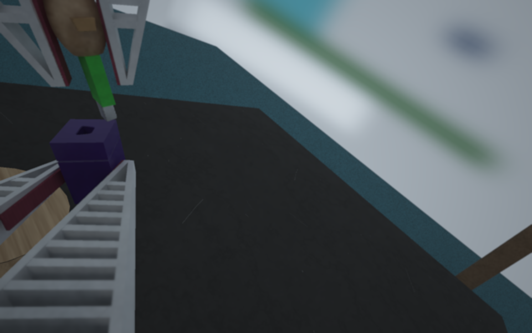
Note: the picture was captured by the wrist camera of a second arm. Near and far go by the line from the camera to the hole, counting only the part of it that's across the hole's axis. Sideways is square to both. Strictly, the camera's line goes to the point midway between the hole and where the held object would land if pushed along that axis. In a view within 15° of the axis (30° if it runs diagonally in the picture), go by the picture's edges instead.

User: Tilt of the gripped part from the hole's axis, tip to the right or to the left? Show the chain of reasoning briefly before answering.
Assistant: Tip at (109, 117)
20 mm back along its center line: (84, 45)
If it were straight, that would be at (91, 45)
The difference has a component of 6.9 px to the left
At about 4.63 px/mm, that's 6.9 / 4.63 = 1.5 mm
Its back end leans asin(1.5 / 20) = 4° that way, so its tip points to the right
So: right

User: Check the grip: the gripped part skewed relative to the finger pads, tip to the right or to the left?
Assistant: right

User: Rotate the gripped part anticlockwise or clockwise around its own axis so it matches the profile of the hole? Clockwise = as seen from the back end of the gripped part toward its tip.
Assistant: clockwise

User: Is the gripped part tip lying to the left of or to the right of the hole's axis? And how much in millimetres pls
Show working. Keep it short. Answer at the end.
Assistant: Tip at (109, 117), hole at (85, 130)
Gap along the axis ≈ 5.3 mm
Pushed straight in, it lands at (113, 132)
Its miss has a component of 26.2 px to the right
Scale that way ≈ 3.76 px/mm
Offset = 26.2 / 3.76 = 7.0 mm
So: 7.0 mm right

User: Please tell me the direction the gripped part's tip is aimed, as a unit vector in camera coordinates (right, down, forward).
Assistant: [-0.04, 0.81, 0.58]

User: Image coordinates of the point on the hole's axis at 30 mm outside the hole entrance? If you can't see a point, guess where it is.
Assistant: (51, 19)

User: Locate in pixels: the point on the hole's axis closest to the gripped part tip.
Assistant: (80, 114)

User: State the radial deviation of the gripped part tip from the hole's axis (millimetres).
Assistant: 8.3
